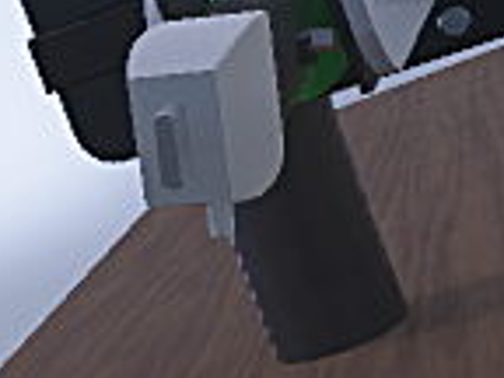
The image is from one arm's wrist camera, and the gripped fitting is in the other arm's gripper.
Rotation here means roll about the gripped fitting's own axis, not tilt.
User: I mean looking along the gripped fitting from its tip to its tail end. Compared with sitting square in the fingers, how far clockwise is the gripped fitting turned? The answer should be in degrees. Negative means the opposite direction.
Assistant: 13

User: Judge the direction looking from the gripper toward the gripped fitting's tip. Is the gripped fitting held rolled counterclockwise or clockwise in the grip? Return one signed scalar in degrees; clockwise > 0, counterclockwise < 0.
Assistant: -13

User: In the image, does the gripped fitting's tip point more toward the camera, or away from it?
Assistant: Toward

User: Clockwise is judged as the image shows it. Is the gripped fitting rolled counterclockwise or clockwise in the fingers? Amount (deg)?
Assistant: Clockwise, 13 degrees

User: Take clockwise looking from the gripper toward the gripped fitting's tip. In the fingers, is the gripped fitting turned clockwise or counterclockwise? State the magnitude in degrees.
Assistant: Counterclockwise, 13 degrees
